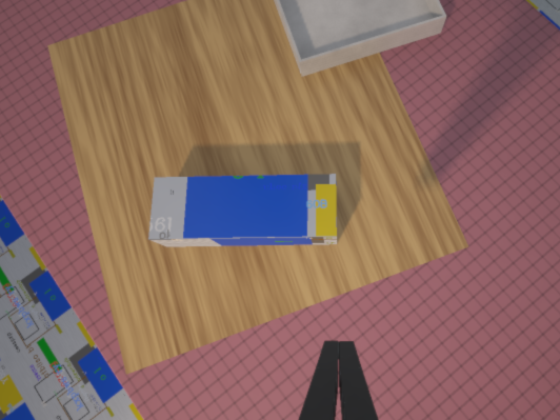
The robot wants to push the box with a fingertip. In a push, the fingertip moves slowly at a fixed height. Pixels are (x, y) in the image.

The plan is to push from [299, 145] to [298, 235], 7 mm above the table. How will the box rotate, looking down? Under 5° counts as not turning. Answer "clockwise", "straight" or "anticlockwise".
clockwise
